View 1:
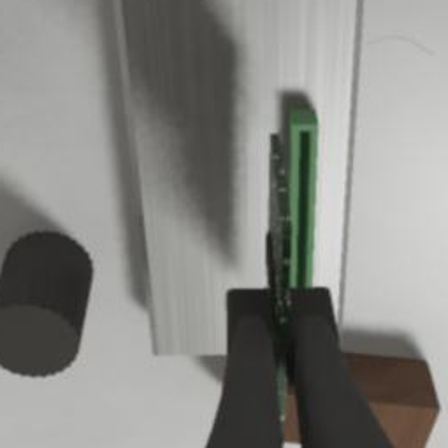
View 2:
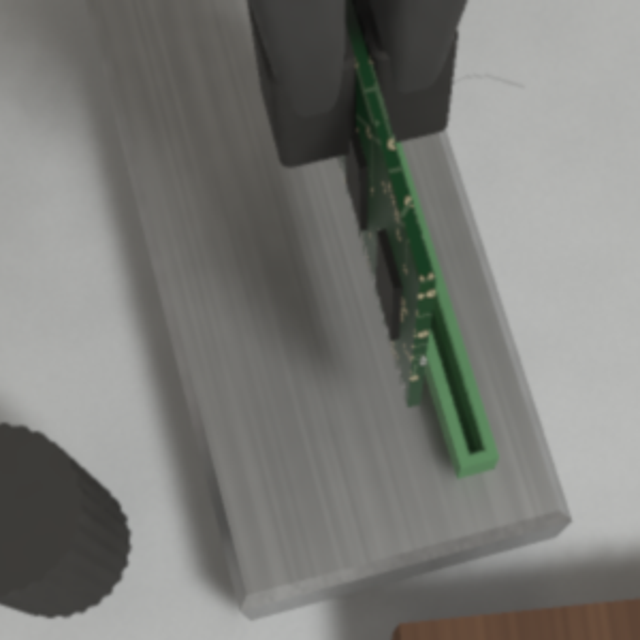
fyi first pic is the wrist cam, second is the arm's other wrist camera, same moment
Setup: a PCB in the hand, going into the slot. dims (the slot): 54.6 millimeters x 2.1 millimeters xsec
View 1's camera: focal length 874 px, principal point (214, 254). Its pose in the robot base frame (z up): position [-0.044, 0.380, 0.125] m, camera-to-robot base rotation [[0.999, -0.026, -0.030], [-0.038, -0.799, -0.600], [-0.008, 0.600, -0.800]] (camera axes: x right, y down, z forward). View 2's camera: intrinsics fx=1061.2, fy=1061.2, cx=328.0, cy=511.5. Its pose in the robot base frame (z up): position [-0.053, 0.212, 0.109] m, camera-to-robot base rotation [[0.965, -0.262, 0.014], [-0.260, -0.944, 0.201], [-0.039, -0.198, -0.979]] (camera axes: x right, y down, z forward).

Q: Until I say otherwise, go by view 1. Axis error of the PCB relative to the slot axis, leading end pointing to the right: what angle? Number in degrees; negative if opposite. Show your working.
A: Leading end at (271, 256)
30 mm back along its center line: (281, 353)
If it were straight, that would be at (278, 360)
The difference has a component of 3.5 px to the right
At about 5.82 px/mm, that's 3.5 / 5.82 = 0.6 mm
Its back end leans asin(0.6 / 30) = 1° that way, so its leading end points to the left
=> -1

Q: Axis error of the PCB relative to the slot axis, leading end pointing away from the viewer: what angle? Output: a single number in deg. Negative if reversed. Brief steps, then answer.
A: If it were straight, the PCB would be seen about 37° from end-on
It's seen about 34° from end-on
Its back end leans 37 - 34 = 3° toward the viewer, so its leading end points away from the viewer
=> 3

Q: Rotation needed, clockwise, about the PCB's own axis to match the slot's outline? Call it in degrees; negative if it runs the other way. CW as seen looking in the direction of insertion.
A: -1

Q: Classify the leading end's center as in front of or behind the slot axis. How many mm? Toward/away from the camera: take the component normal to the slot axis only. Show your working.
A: View 1: leading end at (271, 256), slot at (302, 245)
View 2: leading end at (358, 210), slot at (418, 261)
Let g be the gap along the axis, d the offset away from view 1's camera, and s the offset to the right in view 1
s ≈ -6.5 mm
In view 1 it looks 1.3 mm out along the axis: 0.6 g + 0.8 d + 0.02 s = 1.3
In view 2 it looks 5.5 mm out along the axis: 0.42 g - 0.81 d + 0.41 s = 5.5
Solving: g = 9.4 mm, d = -5.2 mm
=> In front, 5.2 mm
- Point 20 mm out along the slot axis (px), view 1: (309, 306)
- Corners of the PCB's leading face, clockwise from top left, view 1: (269, 136), (278, 136), (272, 356), (265, 356)
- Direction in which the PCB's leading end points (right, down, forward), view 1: [-0.01, -0.56, 0.83]
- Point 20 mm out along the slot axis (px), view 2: (425, 186)
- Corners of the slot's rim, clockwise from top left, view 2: (357, 88), (371, 84), (484, 447), (468, 451)
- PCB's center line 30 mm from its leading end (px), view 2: (354, 50)
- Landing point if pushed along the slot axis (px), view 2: (358, 244)
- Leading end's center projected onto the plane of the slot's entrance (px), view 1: (269, 228)

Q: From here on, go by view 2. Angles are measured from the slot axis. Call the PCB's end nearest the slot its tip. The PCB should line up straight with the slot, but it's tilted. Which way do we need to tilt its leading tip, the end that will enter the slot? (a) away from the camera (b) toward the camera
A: a

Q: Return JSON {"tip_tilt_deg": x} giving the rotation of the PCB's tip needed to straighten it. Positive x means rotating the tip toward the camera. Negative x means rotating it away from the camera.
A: {"tip_tilt_deg": -3}
